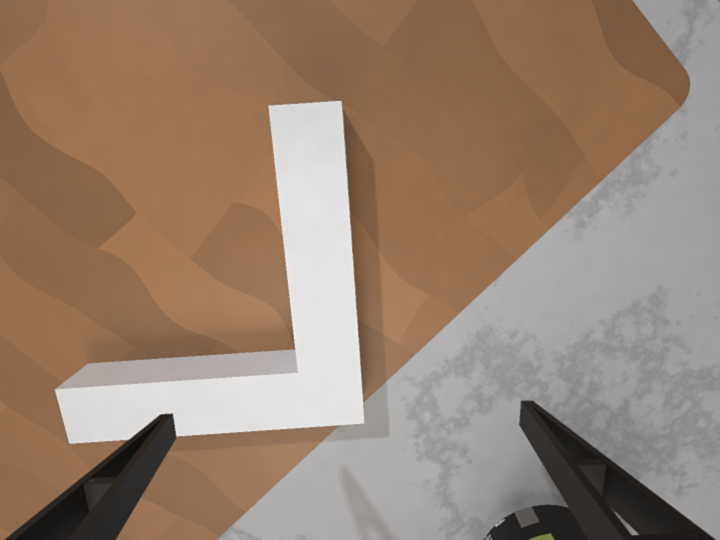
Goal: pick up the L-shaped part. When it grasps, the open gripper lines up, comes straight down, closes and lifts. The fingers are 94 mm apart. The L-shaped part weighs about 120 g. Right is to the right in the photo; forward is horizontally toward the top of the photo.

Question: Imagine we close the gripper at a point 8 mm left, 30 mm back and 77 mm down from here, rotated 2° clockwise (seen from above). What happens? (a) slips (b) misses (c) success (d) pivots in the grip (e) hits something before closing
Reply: e
